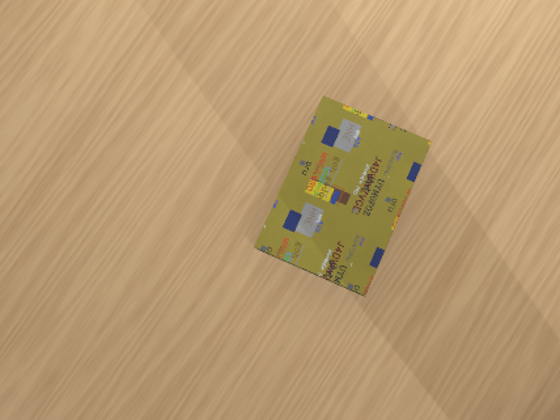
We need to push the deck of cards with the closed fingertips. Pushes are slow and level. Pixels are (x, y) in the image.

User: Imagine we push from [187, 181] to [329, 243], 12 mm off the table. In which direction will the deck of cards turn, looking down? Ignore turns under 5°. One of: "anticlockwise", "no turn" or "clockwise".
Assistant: anticlockwise
